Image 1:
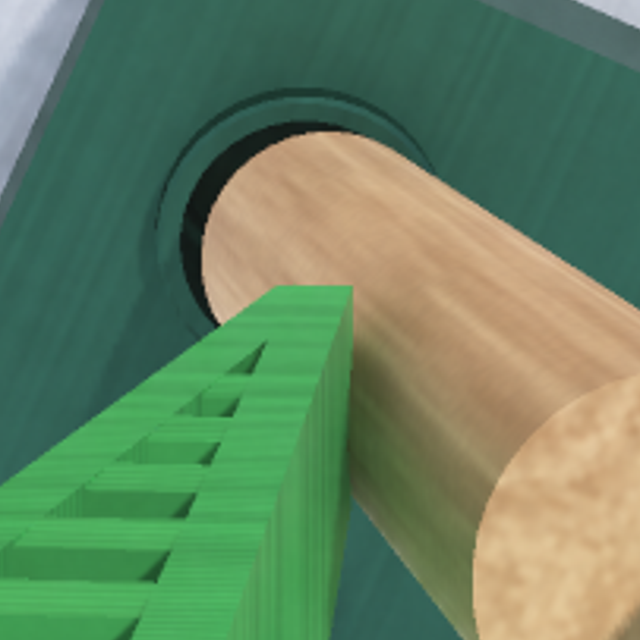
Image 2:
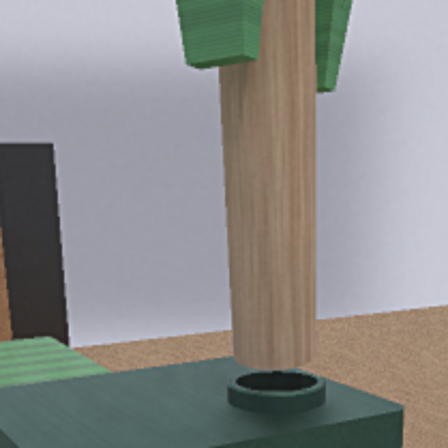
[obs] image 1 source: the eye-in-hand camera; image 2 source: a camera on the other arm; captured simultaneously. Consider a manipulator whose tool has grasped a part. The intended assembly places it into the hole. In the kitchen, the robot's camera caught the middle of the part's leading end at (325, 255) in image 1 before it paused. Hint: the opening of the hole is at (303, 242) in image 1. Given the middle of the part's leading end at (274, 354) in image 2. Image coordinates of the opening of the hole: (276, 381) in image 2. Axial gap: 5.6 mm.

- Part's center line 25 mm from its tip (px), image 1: (406, 329)
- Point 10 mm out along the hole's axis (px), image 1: (309, 277)
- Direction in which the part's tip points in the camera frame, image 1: [-0.21, -0.03, 0.98]
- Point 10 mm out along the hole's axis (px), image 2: (276, 330)
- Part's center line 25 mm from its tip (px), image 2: (271, 224)
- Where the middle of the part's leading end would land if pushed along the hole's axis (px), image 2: (274, 382)
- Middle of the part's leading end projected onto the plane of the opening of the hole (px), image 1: (321, 236)
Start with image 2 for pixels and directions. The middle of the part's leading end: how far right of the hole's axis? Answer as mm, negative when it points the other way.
0
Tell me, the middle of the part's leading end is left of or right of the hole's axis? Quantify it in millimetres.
0 mm
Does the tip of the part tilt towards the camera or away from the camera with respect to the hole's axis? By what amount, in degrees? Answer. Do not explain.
9 deg away
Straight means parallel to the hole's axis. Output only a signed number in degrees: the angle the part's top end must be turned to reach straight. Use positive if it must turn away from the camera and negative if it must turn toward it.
9
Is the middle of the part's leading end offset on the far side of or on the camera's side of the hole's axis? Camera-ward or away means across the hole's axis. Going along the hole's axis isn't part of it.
Camera's side
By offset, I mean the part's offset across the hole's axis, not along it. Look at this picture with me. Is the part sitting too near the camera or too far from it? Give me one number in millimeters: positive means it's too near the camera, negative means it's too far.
+1 mm
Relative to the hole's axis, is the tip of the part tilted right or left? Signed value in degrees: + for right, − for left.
2
